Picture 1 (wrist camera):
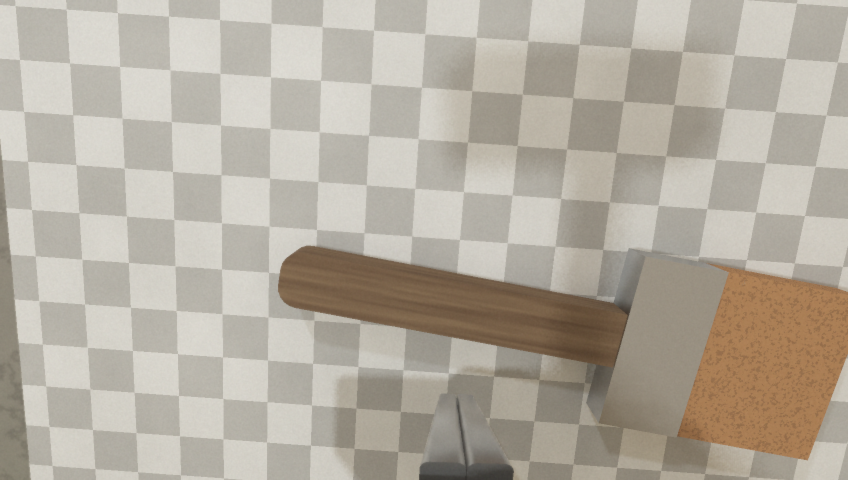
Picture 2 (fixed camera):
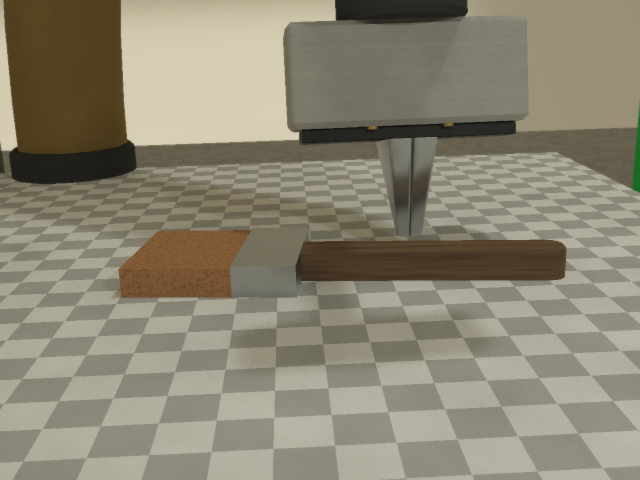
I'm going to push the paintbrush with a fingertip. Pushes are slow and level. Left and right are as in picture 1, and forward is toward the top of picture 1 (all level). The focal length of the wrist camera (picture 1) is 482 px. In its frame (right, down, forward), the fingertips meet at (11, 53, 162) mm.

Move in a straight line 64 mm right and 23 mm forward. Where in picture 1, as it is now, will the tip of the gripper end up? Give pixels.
(653, 334)

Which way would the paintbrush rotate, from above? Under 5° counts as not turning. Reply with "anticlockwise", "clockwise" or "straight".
straight

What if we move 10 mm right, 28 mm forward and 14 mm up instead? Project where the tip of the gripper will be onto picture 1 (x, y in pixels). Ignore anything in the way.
(493, 334)

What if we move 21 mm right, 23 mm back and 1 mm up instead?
(517, 461)

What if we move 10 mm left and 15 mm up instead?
(425, 422)

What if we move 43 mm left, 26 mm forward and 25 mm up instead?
(306, 355)
